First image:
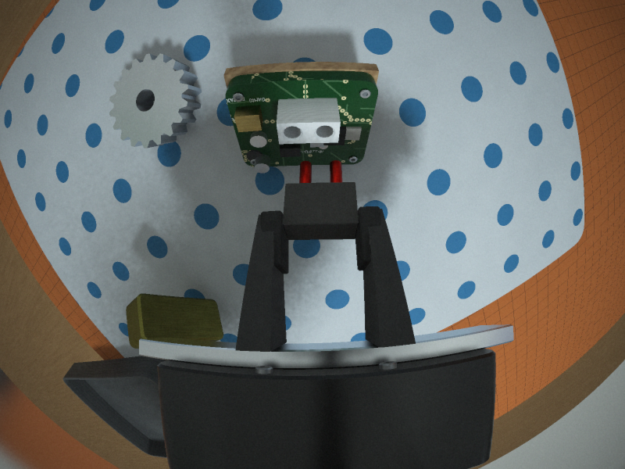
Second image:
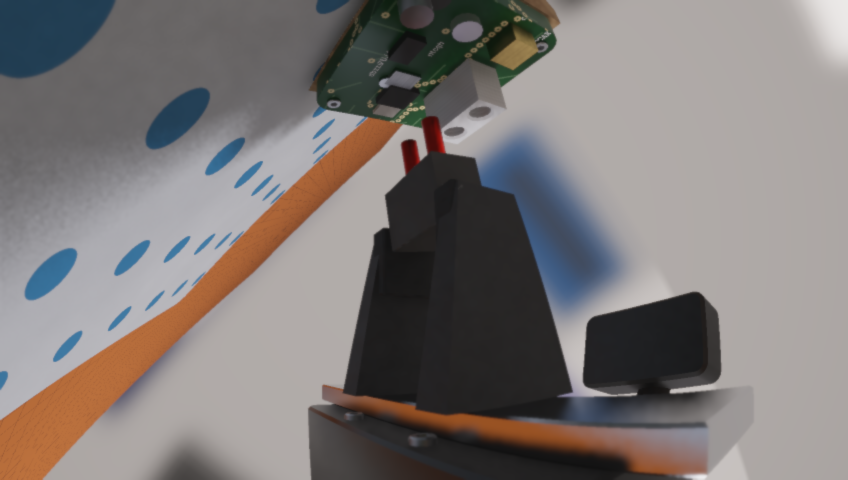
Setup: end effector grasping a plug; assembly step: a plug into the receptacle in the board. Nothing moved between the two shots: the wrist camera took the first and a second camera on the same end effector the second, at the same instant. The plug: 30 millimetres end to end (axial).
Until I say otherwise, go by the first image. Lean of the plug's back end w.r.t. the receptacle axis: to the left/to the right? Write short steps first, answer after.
Tip at (320, 164)
30 mm back along its center line: (320, 231)
If it were straight, that would be at (324, 231)
The difference has a component of 3.8 px to the left
At about 2.87 px/mm, that's 3.8 / 2.87 = 1.3 mm
Its back end leans asin(1.3 / 30) = 2° that way, so its tip points to the right
Answer: Left

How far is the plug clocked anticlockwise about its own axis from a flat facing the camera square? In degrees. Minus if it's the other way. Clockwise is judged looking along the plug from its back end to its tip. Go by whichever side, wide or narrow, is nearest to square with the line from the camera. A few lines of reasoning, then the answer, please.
Across its tip, its midline runs from (300, 164) to (341, 163)
Square to the camera, that would run from (300, 164) to (341, 164)
So it's rolled about 2° anticlockwise
Answer: 2

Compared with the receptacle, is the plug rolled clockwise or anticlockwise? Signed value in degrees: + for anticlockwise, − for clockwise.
3

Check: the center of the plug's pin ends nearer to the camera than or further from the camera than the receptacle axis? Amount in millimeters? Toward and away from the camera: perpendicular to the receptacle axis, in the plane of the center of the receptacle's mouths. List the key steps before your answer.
The first image: tip at (320, 164), receptacle at (308, 133)
The second image: tip at (418, 132), receptacle at (467, 123)
Let g be the gap along the axis, d the offset away from the first image's camera, and s the offset to the right in the first image
s ≈ 4.1 mm
In the first image it looks 12.7 mm out along the axis: 0.7 g + 0.72 d - 0.02 s = 12.7
In the second image it looks -0.4 mm out along the axis: 0.87 g - 0.33 d + 0.36 s = -0.4
Solving: g = 3.3 mm, d = 14.5 mm
Answer: 14.5 mm further
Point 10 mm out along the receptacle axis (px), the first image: (309, 153)
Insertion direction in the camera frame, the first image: [-0.03, -0.91, 0.42]
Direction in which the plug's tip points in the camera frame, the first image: [0.01, -0.91, 0.42]
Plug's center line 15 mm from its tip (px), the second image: (427, 181)
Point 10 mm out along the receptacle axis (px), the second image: (473, 154)
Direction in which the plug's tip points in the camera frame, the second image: [-0.16, -0.95, 0.27]
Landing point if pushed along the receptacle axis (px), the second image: (417, 122)
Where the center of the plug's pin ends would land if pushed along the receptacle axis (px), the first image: (320, 157)

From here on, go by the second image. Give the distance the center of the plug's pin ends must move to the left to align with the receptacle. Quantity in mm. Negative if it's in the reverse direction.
-13.8
